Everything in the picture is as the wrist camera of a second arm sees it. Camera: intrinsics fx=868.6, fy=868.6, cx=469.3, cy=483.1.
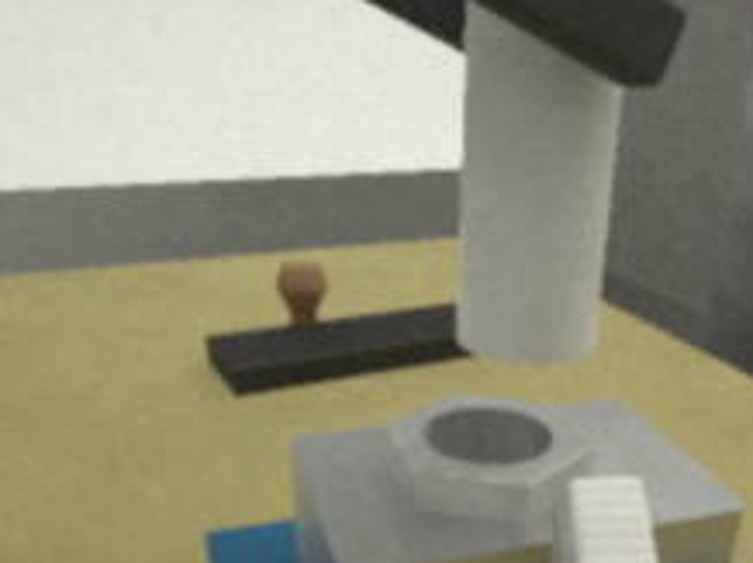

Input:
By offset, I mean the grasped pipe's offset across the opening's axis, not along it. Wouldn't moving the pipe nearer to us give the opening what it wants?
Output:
No
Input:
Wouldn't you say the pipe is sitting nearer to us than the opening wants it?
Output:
Yes
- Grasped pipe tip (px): (525, 339)
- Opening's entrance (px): (488, 434)
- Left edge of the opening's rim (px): (423, 430)
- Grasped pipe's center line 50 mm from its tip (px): (541, 95)
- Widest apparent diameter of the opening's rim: 131 px
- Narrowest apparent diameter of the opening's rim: 57 px
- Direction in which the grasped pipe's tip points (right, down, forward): [-0.03, 0.88, 0.48]
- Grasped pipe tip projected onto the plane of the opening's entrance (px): (517, 454)
